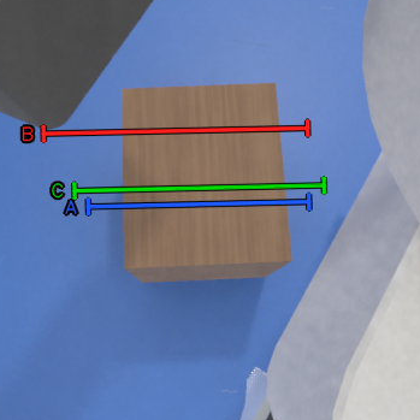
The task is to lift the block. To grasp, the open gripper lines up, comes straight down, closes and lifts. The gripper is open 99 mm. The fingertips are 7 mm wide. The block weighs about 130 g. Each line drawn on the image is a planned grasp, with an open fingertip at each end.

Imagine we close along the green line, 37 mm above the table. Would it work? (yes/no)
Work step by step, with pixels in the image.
Open fingertips: (74, 190) and (324, 185)
Way in: clear.
The fingers overlap it by 20 mm from their tips.
Width at the pads: 56 mm
Once gripped, the pads press on it head-on.
Weight: about 130 g
Center of mass: (201, 193), 1 mm horizontally from the middle of where it's gripped
The pads can hold that.
Answer: yes
